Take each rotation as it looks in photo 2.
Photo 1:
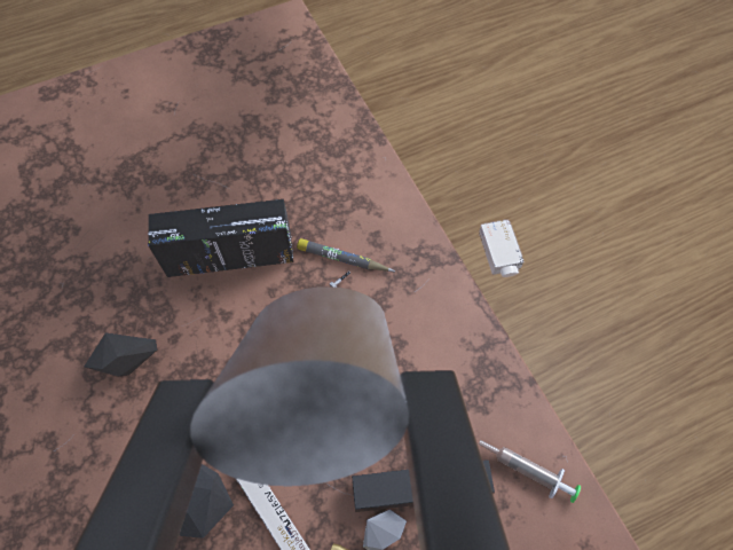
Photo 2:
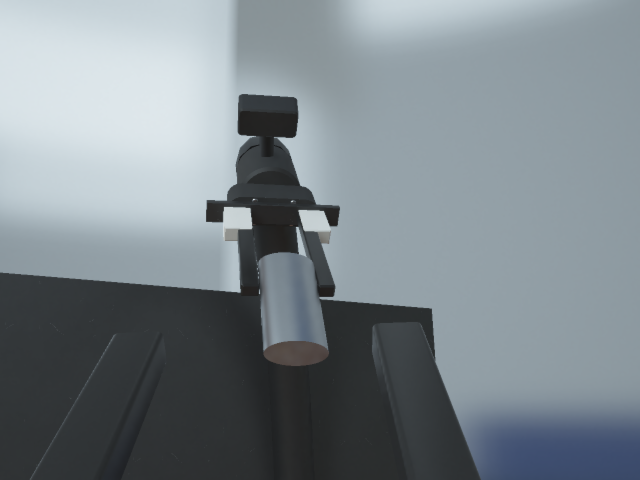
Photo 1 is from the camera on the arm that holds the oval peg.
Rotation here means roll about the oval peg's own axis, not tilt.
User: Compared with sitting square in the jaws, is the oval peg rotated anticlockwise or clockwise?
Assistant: Clockwise

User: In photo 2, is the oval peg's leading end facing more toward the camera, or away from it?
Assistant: Toward

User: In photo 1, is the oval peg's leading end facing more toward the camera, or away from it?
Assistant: Away

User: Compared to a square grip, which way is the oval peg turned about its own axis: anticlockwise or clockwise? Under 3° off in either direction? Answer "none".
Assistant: Clockwise
